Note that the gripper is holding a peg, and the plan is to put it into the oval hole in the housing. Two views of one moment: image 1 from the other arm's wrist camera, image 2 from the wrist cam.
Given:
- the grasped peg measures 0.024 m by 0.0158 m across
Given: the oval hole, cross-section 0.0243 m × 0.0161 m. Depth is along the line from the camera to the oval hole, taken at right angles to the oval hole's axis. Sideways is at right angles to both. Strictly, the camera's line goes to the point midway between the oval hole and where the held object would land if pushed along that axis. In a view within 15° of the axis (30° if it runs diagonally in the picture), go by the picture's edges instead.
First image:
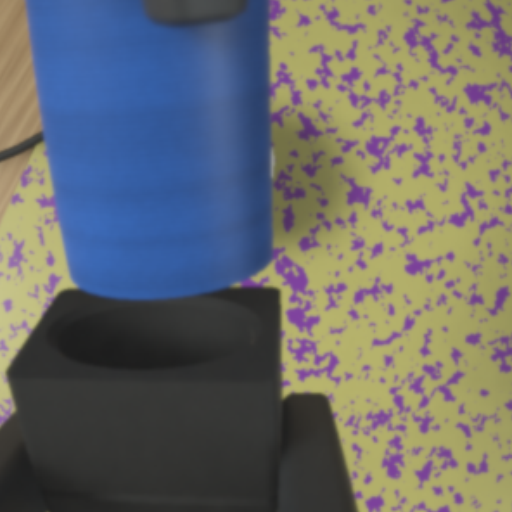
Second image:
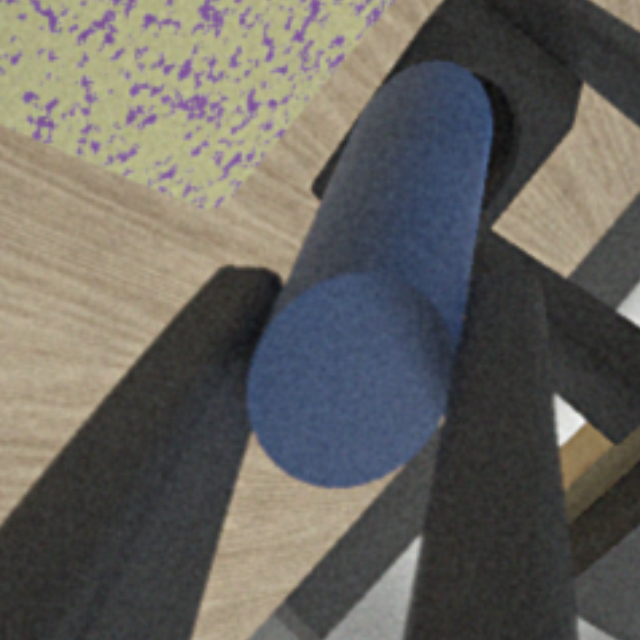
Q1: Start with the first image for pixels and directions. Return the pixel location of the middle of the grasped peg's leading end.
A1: (170, 261)
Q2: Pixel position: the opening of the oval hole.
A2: (151, 327)
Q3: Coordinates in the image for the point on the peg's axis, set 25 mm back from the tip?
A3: (150, 46)
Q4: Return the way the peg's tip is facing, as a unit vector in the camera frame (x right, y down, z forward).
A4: [0.00, 0.82, 0.58]
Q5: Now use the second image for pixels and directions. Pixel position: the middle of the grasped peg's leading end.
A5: (417, 152)
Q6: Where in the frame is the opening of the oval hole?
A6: (437, 156)
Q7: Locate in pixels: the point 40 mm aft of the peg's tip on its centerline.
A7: (354, 363)
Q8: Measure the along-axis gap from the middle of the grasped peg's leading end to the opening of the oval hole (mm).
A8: 7.4 mm
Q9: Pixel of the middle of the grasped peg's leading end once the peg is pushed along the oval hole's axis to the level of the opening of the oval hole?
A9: (430, 129)
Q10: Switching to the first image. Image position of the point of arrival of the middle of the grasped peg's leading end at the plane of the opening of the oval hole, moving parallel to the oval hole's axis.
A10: (176, 316)
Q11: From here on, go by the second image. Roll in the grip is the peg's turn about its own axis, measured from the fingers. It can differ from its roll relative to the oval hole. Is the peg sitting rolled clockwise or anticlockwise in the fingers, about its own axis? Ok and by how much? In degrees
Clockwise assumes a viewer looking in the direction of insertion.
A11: Clockwise, 26 degrees
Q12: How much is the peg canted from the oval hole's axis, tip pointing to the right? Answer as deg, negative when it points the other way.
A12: -6
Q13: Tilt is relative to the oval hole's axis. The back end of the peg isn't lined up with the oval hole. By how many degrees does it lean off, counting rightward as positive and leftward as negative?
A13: +6°
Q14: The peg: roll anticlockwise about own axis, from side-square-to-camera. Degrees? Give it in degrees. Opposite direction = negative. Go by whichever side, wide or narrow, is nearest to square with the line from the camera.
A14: -8
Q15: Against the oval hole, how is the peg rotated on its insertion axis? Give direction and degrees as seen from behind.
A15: Anticlockwise 10°
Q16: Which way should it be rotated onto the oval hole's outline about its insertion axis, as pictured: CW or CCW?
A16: CW
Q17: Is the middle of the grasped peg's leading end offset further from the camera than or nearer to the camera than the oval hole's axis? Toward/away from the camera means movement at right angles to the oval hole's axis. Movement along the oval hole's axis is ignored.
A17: Nearer
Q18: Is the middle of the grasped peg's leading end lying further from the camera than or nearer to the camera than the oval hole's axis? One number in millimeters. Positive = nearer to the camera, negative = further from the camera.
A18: 2.8
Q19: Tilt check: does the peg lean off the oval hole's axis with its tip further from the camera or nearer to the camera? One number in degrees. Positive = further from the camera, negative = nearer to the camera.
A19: -1
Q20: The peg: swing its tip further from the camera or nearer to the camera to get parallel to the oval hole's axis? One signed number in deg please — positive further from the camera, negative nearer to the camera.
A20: 1
